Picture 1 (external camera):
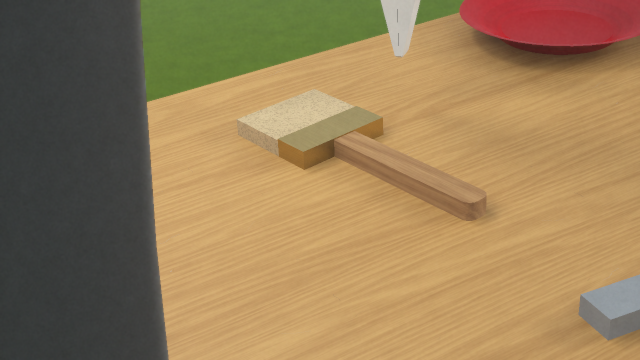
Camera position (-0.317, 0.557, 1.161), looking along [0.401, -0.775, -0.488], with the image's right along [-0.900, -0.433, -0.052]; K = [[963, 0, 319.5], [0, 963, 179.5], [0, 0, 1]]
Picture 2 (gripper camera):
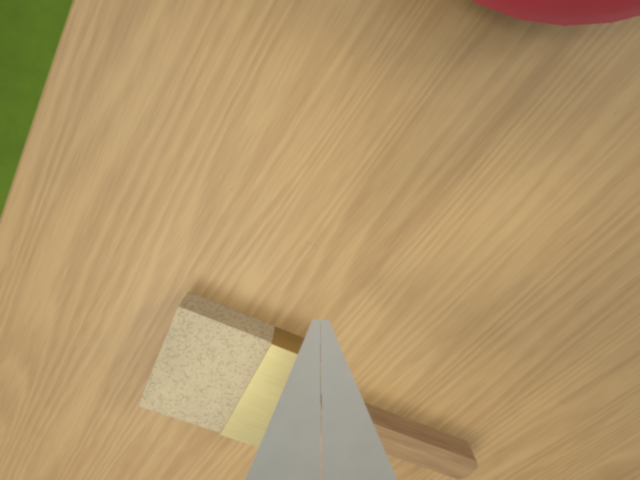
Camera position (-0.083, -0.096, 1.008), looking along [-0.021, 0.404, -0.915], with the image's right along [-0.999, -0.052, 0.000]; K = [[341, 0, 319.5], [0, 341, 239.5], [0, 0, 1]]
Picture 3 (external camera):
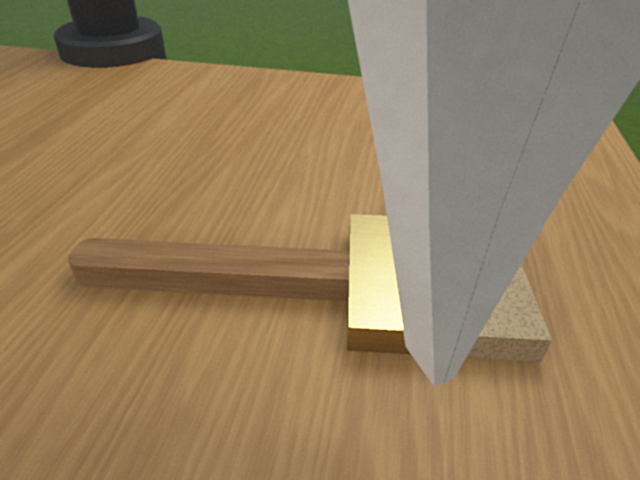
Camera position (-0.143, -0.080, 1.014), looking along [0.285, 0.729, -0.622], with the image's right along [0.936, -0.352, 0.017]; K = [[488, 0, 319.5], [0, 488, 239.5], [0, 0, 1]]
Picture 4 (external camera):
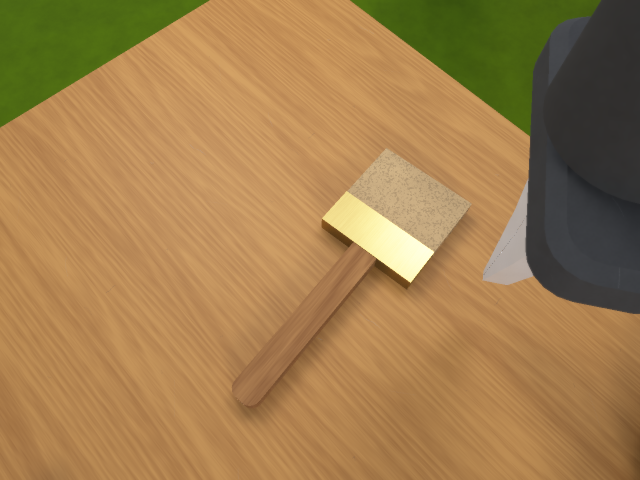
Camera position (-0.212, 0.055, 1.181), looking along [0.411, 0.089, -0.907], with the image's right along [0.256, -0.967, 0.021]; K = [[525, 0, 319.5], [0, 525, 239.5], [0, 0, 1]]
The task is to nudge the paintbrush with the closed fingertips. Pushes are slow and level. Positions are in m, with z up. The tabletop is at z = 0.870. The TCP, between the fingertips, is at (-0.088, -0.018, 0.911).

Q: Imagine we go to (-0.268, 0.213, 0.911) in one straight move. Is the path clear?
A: Yes
